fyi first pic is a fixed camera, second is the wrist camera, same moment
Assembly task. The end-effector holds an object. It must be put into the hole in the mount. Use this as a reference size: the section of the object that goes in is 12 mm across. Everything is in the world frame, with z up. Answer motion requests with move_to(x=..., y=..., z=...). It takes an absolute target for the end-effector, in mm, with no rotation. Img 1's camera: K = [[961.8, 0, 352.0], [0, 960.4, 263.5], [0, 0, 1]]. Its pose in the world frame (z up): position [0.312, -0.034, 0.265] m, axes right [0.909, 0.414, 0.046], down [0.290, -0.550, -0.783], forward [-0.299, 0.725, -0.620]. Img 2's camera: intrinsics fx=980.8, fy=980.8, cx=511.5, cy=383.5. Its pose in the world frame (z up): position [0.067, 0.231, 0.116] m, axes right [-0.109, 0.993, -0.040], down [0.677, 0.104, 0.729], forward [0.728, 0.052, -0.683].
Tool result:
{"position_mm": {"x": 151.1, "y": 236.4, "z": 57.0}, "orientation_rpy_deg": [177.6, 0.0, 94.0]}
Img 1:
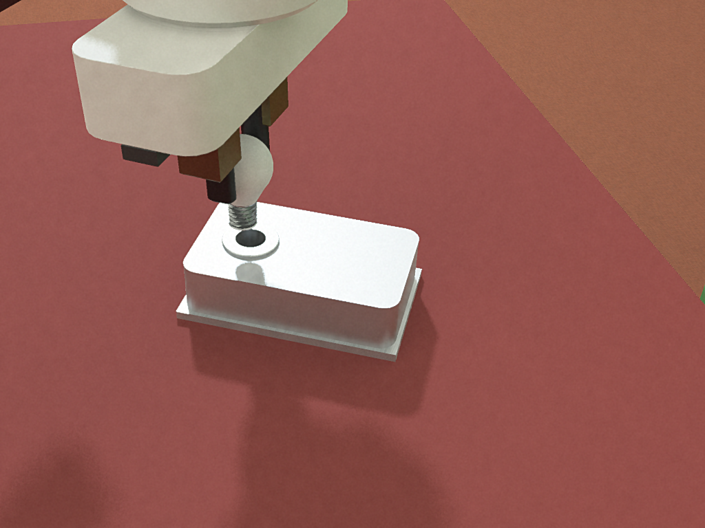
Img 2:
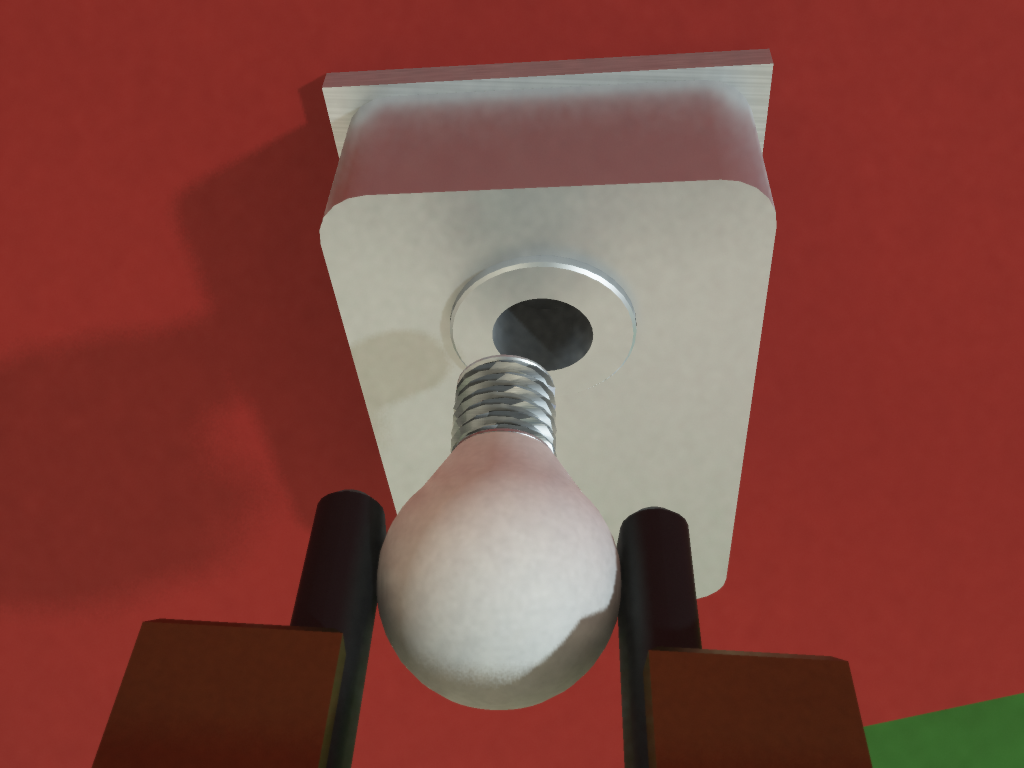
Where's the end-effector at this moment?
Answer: {"x": 151.1, "y": 236.4, "z": 57.0}

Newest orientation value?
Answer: [177.6, 0.0, 94.0]

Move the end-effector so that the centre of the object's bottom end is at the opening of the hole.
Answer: move_to(x=152.0, y=240.8, z=46.8)

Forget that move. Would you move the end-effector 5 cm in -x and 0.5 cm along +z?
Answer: move_to(x=101.1, y=236.4, z=62.0)
